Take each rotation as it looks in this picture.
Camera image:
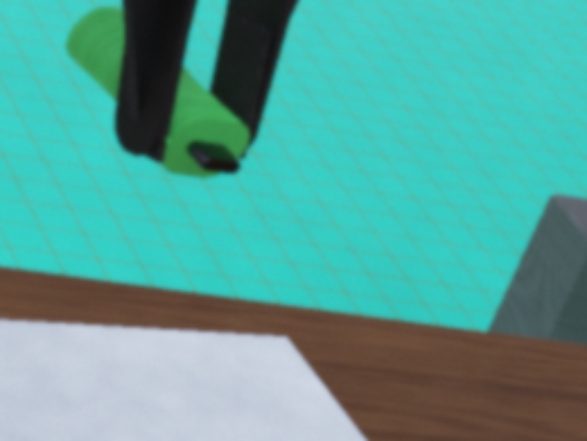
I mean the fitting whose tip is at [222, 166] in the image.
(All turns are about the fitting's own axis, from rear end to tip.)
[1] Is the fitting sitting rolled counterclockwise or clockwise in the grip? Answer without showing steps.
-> clockwise
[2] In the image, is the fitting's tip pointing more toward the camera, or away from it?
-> toward
